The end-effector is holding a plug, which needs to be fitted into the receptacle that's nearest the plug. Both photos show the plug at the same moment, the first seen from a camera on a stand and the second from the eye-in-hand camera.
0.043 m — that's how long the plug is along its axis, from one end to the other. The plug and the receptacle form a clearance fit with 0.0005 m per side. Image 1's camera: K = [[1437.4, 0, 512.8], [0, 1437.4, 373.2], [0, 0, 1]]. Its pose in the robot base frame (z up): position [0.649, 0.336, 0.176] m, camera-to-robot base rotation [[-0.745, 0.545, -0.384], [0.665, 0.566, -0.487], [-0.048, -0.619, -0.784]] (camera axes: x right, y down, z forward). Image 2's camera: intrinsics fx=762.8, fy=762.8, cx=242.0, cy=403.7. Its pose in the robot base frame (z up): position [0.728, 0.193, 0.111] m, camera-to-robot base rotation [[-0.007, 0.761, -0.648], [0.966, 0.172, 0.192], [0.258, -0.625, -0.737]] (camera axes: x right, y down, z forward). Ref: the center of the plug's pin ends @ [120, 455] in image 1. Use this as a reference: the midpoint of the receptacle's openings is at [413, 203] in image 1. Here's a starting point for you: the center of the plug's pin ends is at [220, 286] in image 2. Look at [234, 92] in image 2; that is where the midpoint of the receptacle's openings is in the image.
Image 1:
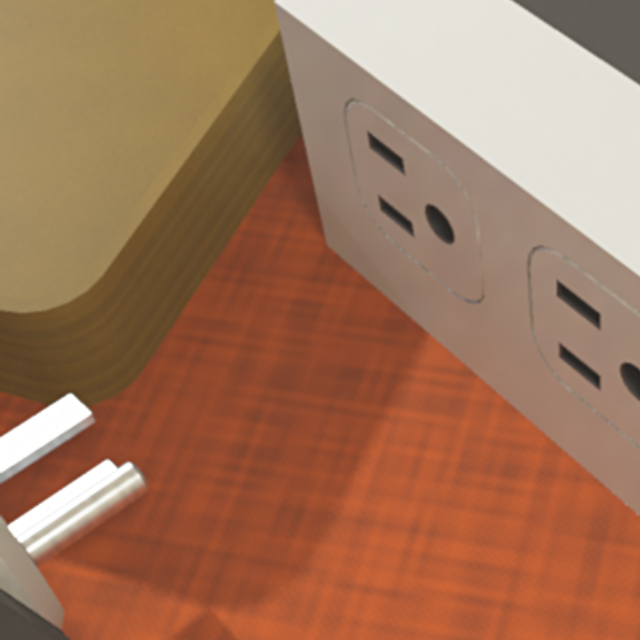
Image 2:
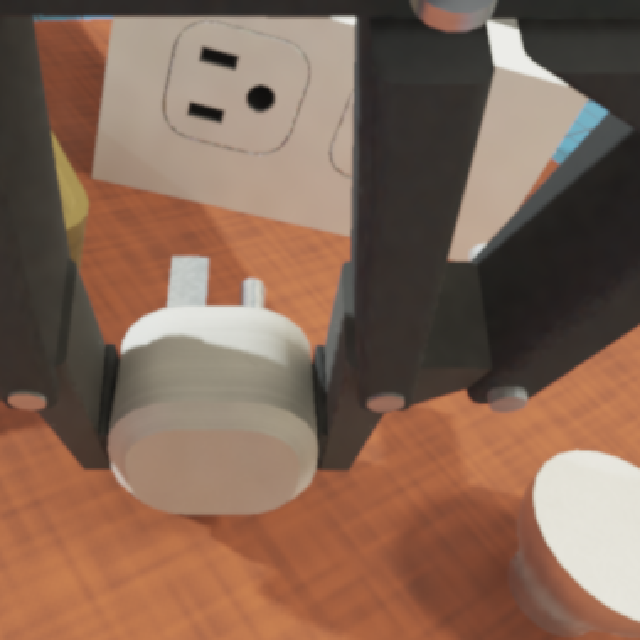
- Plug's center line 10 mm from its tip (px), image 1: [56, 498]
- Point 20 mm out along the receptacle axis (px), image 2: [233, 141]
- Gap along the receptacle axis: 53.0 mm
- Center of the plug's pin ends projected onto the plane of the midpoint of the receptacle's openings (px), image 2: [226, 134]
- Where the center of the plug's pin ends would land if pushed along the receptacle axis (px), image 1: [422, 254]

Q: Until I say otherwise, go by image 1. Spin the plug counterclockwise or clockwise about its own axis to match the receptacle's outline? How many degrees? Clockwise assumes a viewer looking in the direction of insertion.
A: 15° clockwise

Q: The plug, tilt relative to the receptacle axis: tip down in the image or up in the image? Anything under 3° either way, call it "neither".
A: neither

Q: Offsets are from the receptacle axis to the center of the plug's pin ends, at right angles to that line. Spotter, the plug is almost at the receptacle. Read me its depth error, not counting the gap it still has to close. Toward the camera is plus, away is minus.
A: -7.6 mm

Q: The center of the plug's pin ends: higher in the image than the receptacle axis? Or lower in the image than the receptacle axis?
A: Lower

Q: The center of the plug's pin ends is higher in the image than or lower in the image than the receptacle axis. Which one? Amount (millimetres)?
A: 6.9 mm lower
